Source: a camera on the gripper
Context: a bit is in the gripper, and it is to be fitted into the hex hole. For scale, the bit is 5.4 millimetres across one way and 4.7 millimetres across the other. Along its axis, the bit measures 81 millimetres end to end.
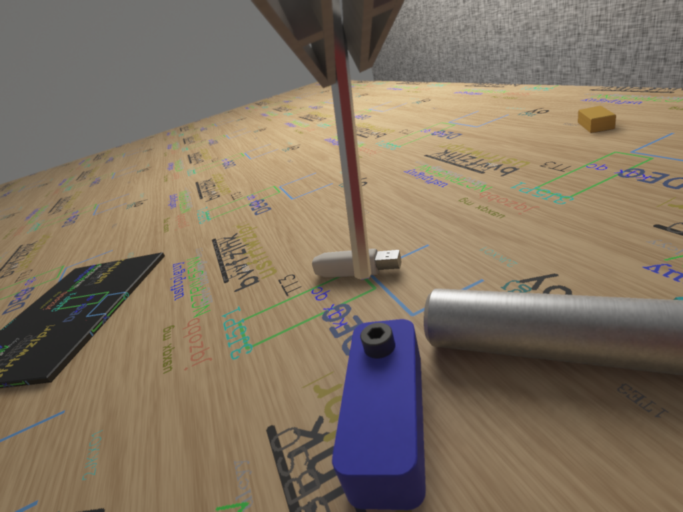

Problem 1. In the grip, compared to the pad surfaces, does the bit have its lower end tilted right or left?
Left
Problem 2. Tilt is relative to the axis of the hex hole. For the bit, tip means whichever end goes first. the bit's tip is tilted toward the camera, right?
yes
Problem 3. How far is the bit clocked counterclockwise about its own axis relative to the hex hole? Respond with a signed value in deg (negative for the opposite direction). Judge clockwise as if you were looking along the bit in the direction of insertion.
23
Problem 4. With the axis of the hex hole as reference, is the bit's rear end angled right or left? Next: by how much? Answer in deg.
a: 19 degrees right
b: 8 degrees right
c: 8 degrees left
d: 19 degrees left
b
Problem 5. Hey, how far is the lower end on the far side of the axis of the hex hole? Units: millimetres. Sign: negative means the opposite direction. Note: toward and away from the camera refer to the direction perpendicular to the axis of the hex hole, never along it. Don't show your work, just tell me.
-0.7
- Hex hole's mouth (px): (375, 333)
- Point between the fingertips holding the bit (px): (339, 62)
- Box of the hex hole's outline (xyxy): [367, 327, 383, 338]
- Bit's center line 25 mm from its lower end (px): (354, 199)
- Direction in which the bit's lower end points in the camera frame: [0.12, 0.91, 0.40]
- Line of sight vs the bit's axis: 63 degrees
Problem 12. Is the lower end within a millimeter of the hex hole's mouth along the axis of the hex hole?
No
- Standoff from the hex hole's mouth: 24.6 mm
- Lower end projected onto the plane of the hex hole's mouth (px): (378, 333)
